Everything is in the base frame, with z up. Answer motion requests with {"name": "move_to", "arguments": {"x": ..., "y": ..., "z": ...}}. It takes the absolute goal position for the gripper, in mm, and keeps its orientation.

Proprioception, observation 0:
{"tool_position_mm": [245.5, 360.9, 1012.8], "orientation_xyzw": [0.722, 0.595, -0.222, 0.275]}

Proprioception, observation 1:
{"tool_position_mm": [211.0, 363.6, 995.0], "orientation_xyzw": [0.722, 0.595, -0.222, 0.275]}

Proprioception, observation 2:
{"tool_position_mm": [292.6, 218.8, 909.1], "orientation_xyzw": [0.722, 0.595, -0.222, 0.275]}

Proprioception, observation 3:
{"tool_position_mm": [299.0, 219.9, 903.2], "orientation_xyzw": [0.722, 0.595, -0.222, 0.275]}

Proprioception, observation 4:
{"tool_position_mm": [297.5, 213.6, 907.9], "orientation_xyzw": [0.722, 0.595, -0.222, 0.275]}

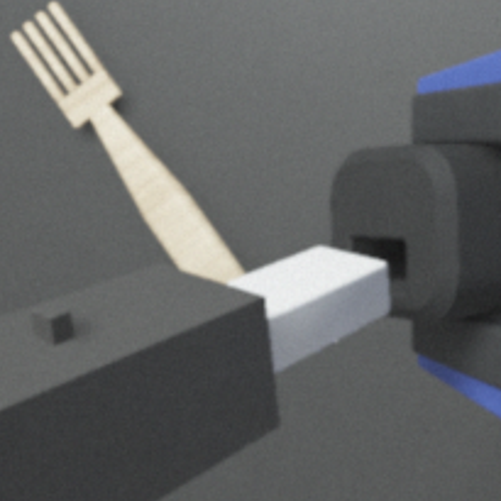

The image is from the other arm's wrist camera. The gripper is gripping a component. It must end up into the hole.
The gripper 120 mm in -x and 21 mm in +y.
{"name": "move_to", "arguments": {"x": 177.5, "y": 234.6, "z": 907.9}}

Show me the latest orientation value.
[0.722, 0.595, -0.222, 0.275]

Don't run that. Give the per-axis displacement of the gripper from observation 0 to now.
[52.0, -147.3, -104.9]

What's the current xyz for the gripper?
[297.5, 213.6, 907.9]
